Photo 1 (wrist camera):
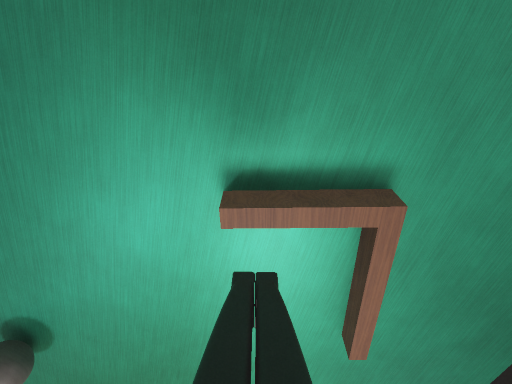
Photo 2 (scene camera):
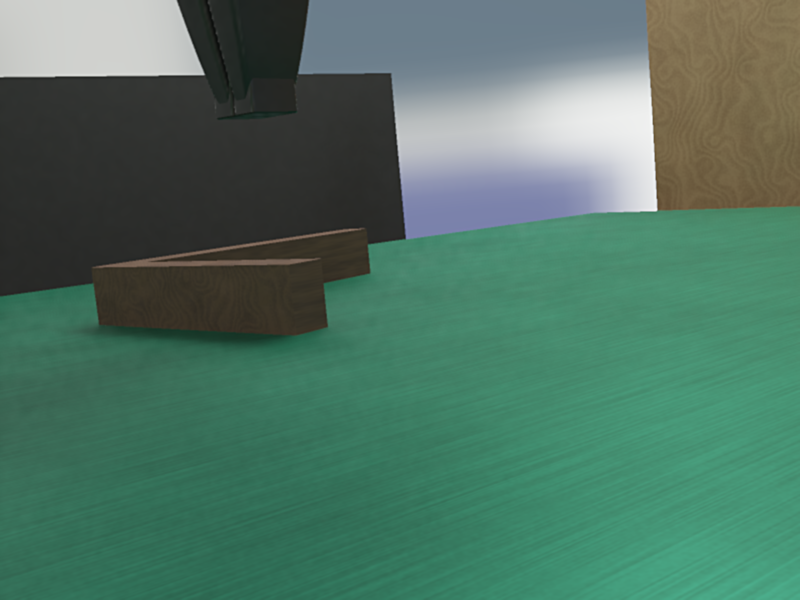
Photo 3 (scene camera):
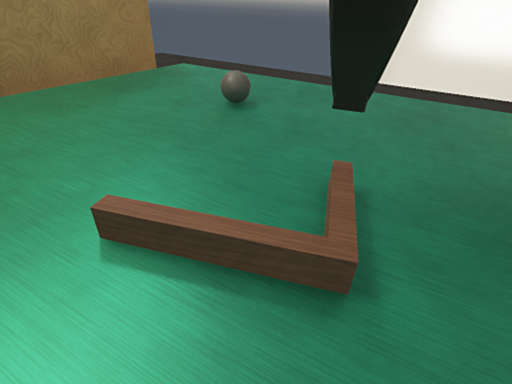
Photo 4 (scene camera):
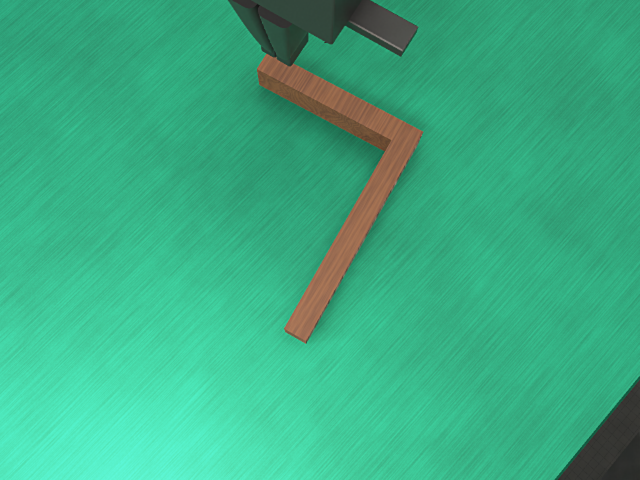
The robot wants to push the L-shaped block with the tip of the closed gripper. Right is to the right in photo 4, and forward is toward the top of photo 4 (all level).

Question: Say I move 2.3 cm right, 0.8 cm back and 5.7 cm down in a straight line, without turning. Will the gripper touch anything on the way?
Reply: Yes
